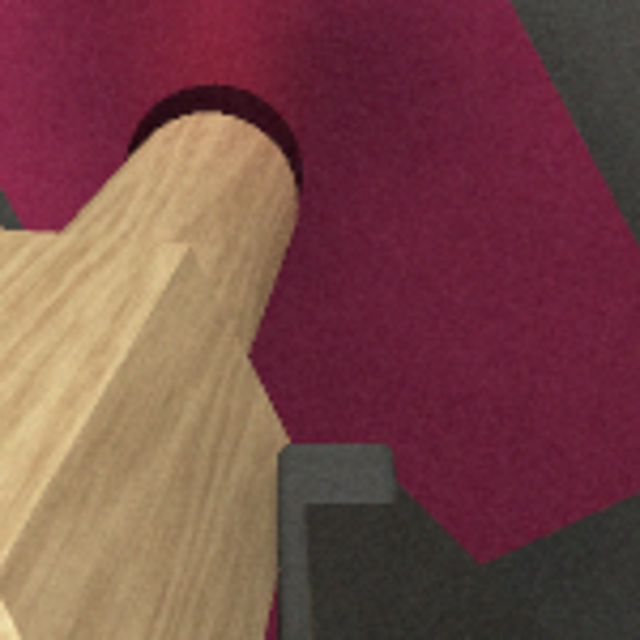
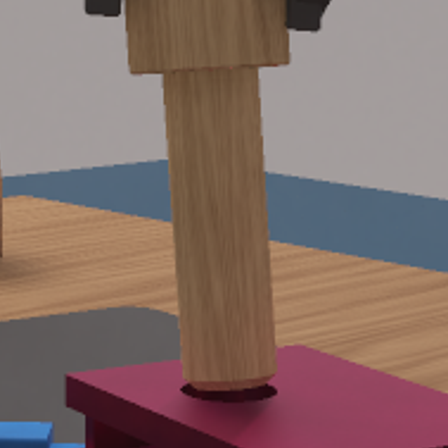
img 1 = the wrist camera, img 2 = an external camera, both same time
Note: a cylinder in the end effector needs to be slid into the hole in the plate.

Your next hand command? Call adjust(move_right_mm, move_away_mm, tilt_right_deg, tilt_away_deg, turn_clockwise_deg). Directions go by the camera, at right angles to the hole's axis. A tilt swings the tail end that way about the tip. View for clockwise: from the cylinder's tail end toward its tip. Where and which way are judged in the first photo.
adjust(-0.5, -1.9, 6, 5, 0)
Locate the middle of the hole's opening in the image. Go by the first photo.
(213,170)
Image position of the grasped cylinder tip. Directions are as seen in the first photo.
(213,195)
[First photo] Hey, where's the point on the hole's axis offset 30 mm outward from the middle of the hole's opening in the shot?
(184,297)
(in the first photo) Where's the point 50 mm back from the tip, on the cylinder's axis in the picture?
(96,388)
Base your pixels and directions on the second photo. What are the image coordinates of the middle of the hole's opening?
(229,390)
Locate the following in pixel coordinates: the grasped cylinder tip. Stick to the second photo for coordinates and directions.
(230,384)
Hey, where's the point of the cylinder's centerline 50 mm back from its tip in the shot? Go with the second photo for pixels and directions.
(213,113)
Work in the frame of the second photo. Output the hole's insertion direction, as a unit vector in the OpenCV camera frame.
[-0.03, 0.97, 0.23]
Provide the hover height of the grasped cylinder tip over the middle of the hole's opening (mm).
1.6 mm
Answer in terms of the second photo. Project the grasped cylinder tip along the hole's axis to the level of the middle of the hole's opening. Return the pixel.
(230,392)
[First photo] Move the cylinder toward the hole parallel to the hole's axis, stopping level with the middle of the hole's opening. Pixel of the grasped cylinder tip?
(214,189)
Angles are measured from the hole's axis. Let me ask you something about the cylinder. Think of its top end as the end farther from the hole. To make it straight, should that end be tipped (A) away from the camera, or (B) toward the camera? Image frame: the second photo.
B
